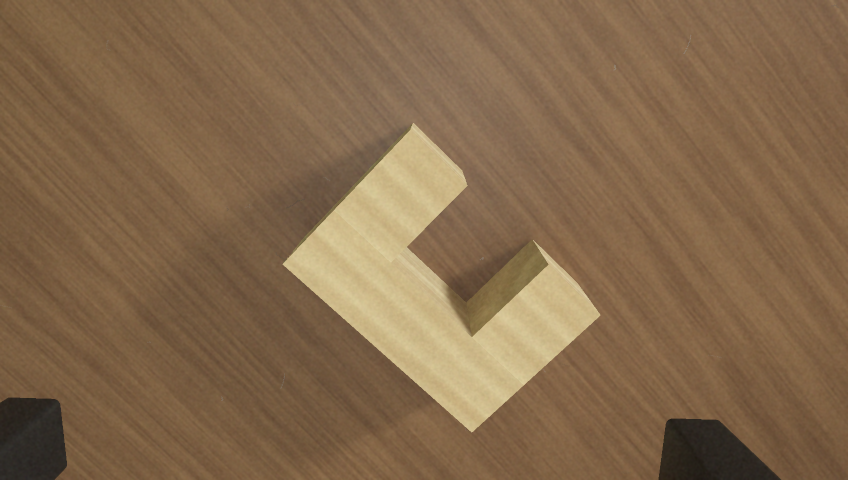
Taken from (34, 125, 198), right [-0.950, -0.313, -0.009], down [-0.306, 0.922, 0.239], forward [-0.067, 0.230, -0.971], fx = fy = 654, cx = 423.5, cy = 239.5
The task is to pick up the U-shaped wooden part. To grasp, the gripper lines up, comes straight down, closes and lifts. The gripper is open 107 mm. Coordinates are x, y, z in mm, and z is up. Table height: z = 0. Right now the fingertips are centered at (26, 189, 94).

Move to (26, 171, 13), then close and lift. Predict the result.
It's held firmly, and lifts cleanly.
